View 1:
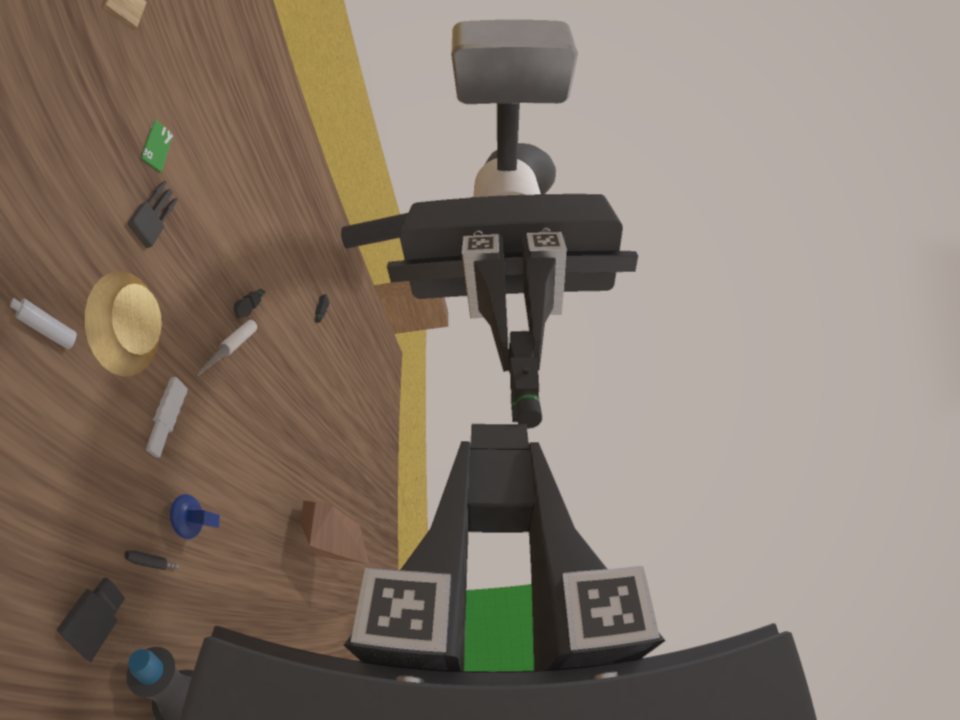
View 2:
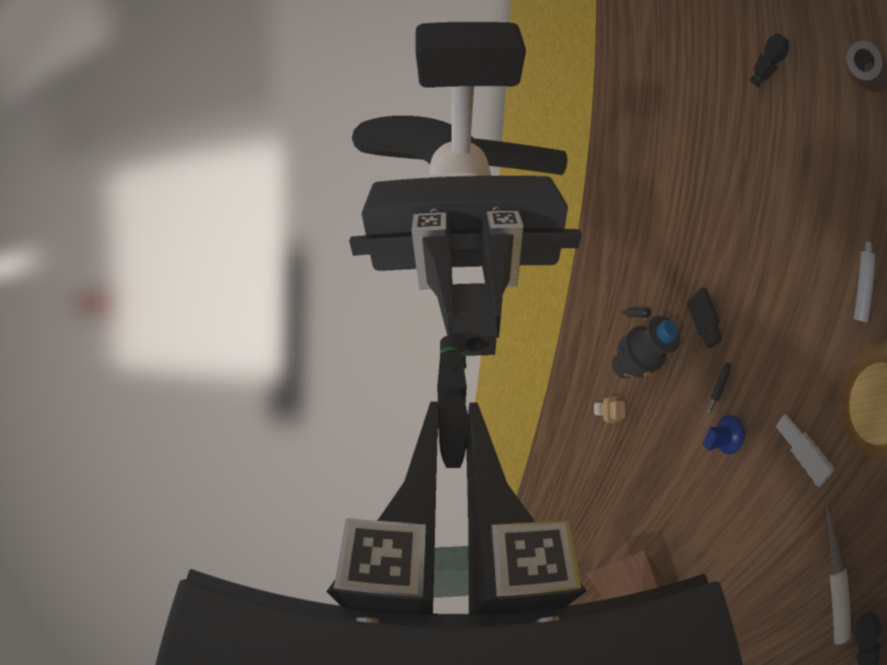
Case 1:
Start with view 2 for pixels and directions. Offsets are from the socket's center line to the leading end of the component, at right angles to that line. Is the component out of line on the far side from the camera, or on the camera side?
On the camera side, 6.4 mm.

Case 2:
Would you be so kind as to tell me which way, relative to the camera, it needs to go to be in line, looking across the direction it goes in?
Away from the camera

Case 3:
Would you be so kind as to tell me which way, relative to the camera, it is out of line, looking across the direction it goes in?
Toward the camera

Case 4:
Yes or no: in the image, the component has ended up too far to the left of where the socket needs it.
Yes

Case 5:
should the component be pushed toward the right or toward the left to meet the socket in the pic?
toward the right

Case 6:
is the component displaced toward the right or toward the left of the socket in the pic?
toward the left
